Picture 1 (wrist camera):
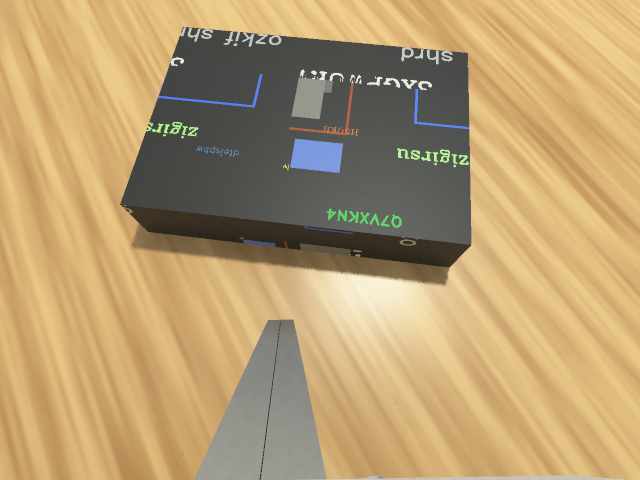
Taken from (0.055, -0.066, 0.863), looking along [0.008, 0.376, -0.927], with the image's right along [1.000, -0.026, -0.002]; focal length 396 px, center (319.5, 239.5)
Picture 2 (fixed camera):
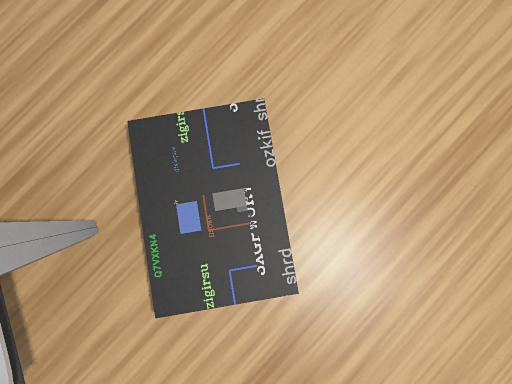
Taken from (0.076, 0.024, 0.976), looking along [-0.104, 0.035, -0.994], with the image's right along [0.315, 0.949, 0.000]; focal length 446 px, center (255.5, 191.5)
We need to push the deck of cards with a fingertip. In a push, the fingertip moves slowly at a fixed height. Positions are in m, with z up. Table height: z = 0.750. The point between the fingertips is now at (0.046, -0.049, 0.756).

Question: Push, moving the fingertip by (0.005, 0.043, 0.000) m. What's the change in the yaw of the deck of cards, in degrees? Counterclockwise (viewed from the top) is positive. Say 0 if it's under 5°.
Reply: 0

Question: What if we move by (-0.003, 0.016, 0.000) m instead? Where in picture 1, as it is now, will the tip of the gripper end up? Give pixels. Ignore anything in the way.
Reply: (270, 275)

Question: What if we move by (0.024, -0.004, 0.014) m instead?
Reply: (382, 339)
